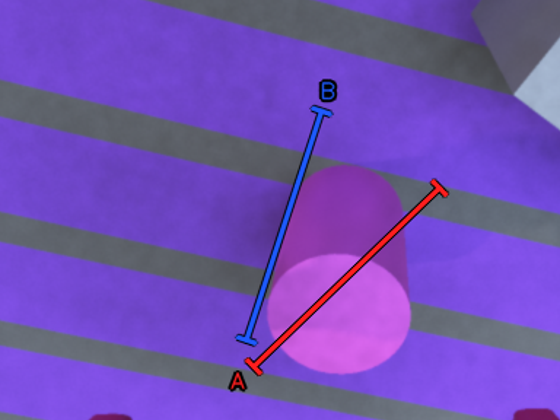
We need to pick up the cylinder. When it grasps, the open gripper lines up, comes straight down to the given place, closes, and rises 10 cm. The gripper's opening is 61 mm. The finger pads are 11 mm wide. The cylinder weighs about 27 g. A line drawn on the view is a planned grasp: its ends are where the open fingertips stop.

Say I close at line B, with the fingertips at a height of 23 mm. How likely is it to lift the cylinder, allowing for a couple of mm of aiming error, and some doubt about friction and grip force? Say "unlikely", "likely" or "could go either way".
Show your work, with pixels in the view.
Open fingertips: (246, 340) and (321, 111)
Way in: clear.
The fingers overlap it by 23 mm from their tips.
They meet a corner or a slope.
That's too steep for friction to hold.
Answer: unlikely
